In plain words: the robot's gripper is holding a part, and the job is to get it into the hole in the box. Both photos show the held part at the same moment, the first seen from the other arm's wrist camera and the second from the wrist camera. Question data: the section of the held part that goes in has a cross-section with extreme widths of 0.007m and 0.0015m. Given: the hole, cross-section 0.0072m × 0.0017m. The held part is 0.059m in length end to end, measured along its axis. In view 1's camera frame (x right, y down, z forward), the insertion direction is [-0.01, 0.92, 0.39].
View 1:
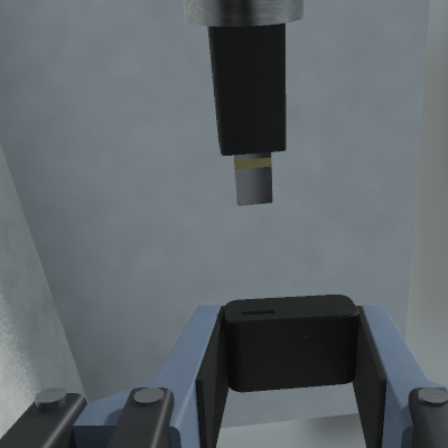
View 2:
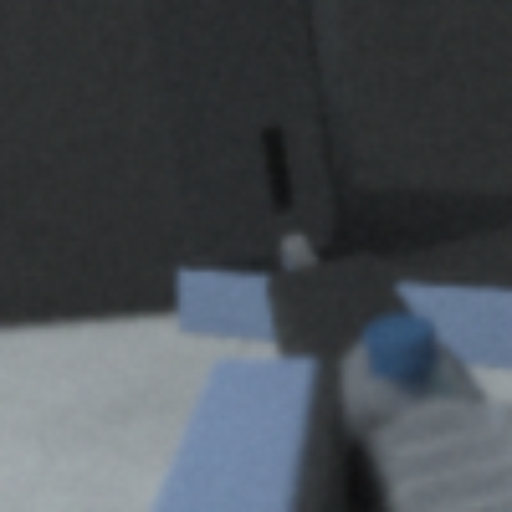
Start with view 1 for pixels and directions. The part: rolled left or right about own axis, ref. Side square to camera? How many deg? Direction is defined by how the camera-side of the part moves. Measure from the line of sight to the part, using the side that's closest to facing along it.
right, 6°

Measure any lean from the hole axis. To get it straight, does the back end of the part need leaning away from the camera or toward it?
Away from the camera

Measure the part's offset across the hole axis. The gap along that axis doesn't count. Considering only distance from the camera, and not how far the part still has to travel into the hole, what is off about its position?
It is too close to the camera

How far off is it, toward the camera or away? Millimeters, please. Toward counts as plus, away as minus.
+4.4 mm
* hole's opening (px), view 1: [258, 312]
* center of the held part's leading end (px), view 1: [254, 202]
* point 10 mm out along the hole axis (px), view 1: [257, 270]
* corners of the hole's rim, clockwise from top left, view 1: [241, 312], [273, 310], [274, 313], [242, 315]
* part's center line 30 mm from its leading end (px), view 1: [246, 35]
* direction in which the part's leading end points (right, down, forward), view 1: [0.00, 0.76, 0.65]
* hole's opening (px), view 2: [277, 170]
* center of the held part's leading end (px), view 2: [299, 282]
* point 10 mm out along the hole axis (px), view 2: [262, 209]
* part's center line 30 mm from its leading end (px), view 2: [401, 462]
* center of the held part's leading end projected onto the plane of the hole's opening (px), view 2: [333, 172]
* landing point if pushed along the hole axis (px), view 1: [257, 321]
